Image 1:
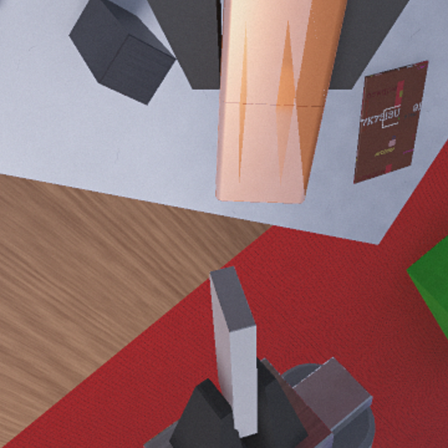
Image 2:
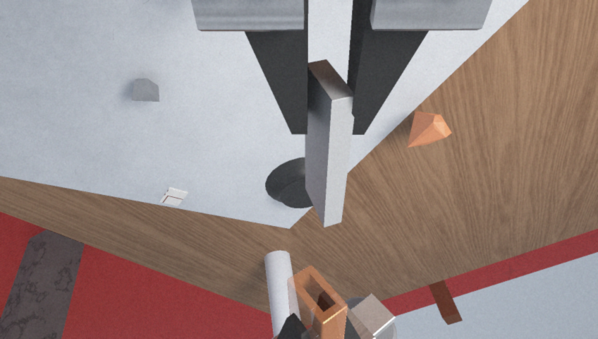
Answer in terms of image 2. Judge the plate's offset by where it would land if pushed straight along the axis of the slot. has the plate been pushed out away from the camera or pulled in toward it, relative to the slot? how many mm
pushed out away from the camera, 1.2 mm
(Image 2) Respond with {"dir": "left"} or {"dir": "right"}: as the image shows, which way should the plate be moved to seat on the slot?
{"dir": "left"}
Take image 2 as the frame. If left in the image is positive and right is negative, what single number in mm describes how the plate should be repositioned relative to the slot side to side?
+1.6 mm
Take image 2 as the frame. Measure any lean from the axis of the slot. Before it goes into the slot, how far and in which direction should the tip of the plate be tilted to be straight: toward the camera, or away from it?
8° toward the camera
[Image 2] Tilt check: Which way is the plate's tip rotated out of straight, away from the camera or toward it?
The tip is rotated 8° away from the camera.
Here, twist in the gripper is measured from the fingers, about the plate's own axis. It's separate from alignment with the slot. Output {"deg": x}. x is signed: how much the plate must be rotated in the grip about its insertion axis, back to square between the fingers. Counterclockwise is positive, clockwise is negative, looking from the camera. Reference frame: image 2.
{"deg": -21}
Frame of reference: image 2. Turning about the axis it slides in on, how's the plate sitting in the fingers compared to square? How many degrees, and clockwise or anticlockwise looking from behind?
21 degrees anticlockwise
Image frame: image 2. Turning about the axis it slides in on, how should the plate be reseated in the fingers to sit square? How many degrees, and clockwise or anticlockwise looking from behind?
21 degrees clockwise
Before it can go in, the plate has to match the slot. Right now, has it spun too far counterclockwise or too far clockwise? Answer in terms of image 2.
clockwise
